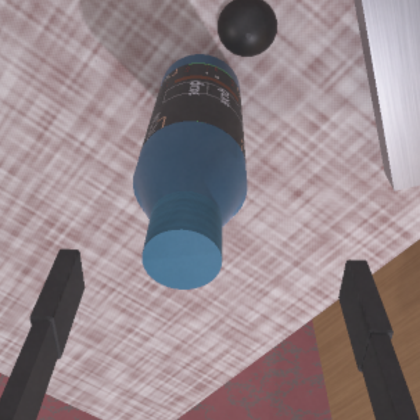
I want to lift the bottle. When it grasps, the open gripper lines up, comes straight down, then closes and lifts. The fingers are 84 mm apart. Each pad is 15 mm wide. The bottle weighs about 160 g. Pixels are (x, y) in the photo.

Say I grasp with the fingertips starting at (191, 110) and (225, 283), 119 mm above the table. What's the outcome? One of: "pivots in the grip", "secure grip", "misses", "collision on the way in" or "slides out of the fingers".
secure grip
